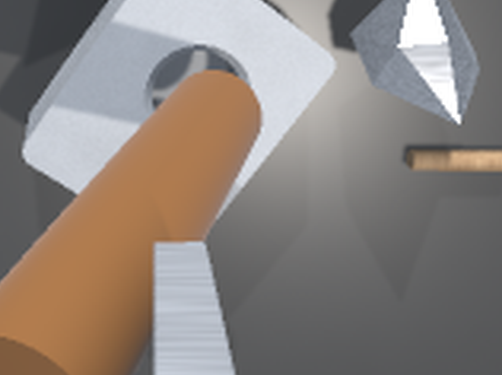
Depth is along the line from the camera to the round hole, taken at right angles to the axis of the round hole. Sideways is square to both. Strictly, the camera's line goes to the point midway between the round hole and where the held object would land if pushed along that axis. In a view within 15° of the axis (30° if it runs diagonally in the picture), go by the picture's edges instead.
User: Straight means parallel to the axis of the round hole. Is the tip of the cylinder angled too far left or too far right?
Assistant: Too far right
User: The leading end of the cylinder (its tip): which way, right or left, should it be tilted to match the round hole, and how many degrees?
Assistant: Left, 20.9°
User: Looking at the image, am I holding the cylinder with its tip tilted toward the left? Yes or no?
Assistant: No
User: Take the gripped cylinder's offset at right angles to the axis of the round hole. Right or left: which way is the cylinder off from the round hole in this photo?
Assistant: It's off to the right.
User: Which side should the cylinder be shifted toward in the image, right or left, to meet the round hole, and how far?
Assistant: Left, 1.5 mm
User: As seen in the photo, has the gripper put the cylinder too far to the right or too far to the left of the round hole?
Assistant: It has put it too far to the right.
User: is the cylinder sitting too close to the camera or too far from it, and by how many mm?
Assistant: too far from the camera, 2.0 mm
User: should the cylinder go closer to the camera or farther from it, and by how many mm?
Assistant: closer to the camera, 2.0 mm
